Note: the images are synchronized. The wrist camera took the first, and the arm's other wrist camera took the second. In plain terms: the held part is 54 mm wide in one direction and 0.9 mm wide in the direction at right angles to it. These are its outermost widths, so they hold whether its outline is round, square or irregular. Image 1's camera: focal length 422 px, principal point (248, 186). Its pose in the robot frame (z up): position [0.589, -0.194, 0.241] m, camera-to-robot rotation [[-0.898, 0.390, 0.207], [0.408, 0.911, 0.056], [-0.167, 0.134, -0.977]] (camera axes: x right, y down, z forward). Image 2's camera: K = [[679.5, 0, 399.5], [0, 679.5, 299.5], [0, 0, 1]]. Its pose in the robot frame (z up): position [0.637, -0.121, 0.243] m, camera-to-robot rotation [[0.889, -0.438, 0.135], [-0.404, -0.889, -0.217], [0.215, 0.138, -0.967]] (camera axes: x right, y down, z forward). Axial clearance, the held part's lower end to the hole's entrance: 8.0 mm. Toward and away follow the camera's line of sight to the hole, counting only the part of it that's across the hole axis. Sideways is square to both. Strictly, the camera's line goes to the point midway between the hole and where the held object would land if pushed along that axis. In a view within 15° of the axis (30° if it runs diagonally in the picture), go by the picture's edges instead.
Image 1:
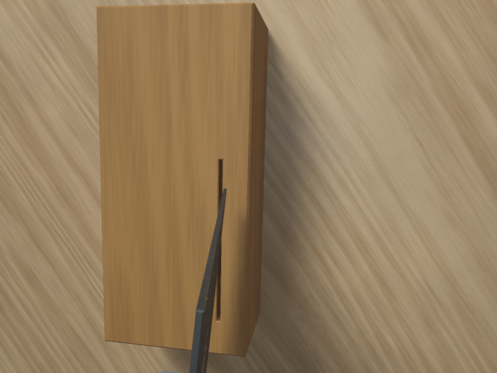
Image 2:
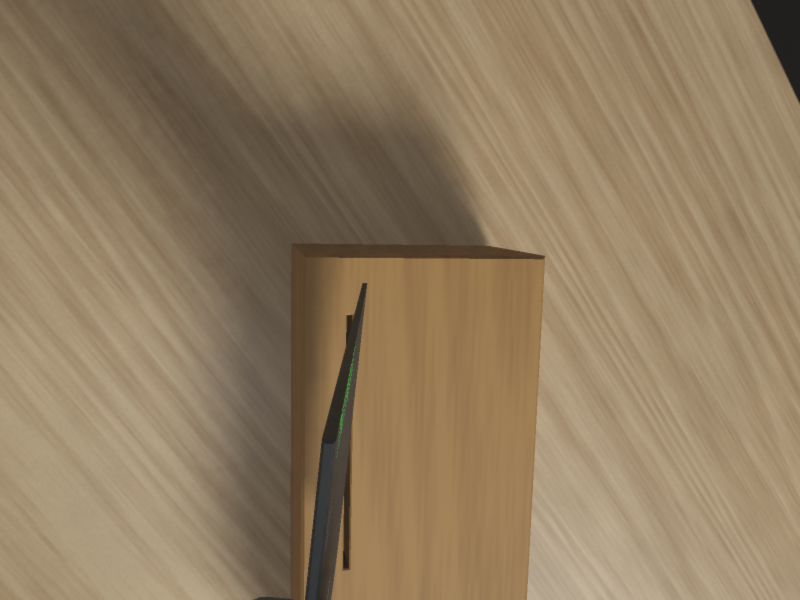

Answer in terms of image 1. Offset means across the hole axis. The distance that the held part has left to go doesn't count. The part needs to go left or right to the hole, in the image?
Left
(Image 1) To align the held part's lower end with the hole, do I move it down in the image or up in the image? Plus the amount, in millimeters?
Up, 7.7 mm
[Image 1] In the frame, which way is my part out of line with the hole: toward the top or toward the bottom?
bottom
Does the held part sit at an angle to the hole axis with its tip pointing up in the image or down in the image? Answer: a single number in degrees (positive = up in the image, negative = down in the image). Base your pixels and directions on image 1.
0
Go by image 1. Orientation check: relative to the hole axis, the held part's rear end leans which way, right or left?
Right
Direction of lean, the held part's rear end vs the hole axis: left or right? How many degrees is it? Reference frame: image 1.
Right, 11°
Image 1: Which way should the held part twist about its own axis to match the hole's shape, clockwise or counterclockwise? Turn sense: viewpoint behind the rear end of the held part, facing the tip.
Counterclockwise
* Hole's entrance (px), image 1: (219, 242)
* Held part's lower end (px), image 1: (215, 273)
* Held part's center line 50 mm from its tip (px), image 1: (202, 362)
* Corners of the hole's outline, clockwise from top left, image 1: (218, 163), (222, 163), (220, 318), (216, 318)
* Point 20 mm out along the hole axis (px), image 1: (202, 261)
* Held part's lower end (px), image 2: (349, 421)
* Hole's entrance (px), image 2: (347, 445)
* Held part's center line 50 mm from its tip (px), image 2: (329, 552)
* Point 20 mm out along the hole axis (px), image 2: (363, 484)
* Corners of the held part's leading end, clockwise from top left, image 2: (361, 289), (366, 290), (338, 545), (333, 545)
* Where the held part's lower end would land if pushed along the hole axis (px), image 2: (344, 409)
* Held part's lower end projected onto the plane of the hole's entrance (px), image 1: (221, 265)
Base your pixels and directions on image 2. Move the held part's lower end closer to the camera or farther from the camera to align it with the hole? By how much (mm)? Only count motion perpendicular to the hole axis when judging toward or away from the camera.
Farther, 7.5 mm
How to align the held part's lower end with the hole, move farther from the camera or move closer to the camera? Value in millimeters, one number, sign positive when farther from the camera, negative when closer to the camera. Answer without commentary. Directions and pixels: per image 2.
7.5
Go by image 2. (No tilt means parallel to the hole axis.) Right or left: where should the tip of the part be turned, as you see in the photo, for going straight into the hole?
left
